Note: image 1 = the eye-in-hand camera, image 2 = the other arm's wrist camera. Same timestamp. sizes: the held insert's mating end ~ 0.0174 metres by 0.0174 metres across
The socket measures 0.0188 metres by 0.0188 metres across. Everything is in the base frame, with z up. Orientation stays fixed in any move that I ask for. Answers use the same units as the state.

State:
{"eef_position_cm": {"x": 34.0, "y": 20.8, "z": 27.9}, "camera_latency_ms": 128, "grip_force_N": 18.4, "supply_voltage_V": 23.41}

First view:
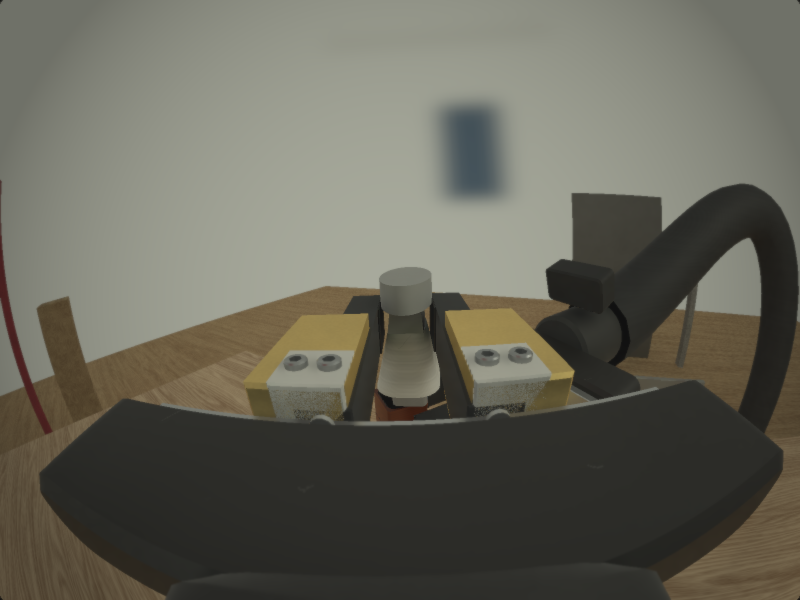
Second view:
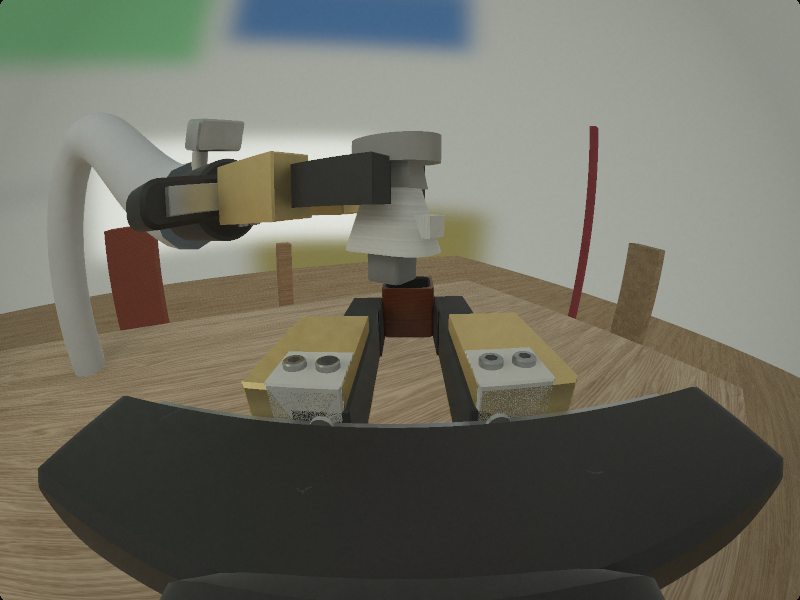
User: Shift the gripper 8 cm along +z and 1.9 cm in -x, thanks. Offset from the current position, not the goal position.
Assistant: {"x": -1.9, "y": 0.0, "z": 8.0}
